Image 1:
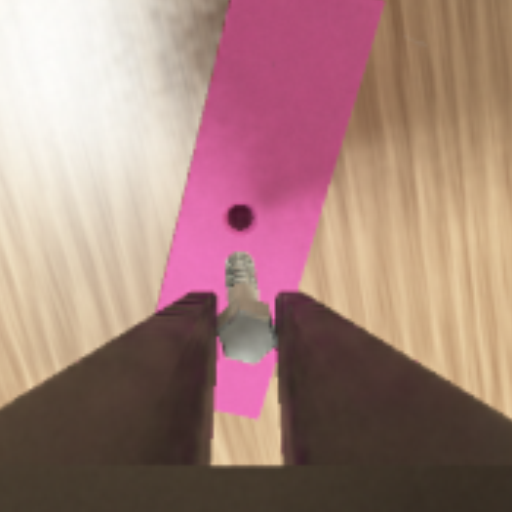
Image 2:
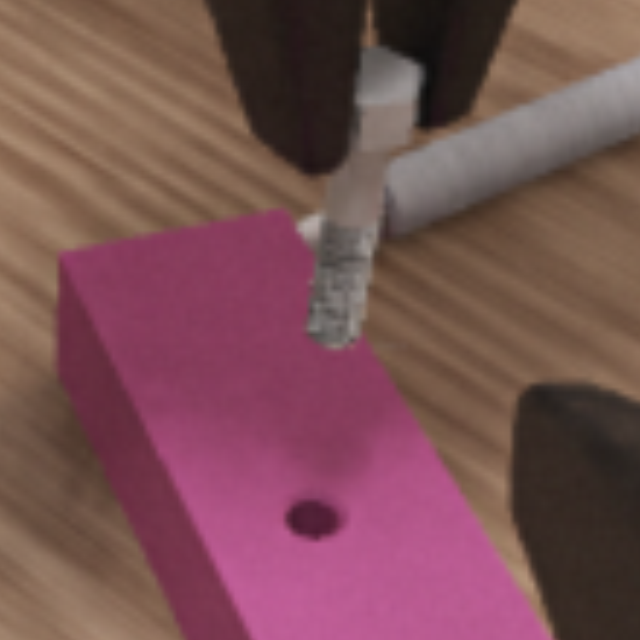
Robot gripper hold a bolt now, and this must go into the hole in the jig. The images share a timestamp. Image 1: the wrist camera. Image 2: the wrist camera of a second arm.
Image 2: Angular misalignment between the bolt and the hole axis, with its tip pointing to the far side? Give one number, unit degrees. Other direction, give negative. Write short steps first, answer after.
If it were straight, the bolt would be seen about 49° from end-on
It's seen about 51° from end-on
Its rear end leans 51 - 49 = 2° to the far side, so its tip points to the near side
So: -2
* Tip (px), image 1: [239, 264]
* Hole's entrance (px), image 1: [239, 218]
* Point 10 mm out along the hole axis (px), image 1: [239, 234]
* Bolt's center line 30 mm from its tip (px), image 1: [246, 331]
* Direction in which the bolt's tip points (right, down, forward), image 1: [-0.05, -0.42, 0.91]
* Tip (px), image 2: [332, 331]
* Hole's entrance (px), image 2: [313, 514]
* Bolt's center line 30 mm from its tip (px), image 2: [369, 96]
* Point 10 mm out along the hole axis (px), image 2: [320, 450]
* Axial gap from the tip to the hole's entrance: 27.2 mm
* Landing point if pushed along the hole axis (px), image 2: [312, 513]
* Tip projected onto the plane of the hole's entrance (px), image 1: [239, 218]

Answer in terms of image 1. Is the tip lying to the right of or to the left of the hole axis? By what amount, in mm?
0.0 mm
